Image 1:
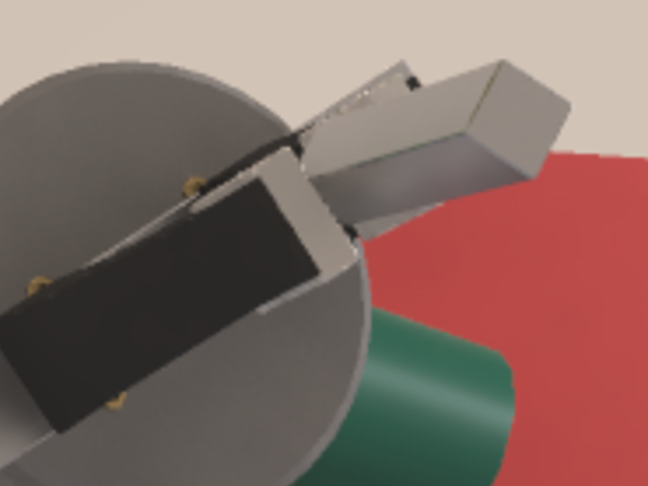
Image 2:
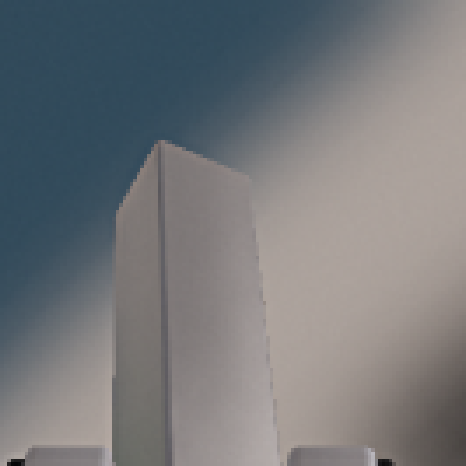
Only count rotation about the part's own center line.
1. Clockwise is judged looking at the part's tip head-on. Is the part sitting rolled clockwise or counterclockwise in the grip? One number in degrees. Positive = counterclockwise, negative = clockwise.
27.7
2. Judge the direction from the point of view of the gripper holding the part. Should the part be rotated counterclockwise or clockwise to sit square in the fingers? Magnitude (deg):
Counterclockwise, 27.7 degrees
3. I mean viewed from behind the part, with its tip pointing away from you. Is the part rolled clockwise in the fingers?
Yes
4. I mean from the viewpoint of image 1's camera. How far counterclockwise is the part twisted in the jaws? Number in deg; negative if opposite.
27.7
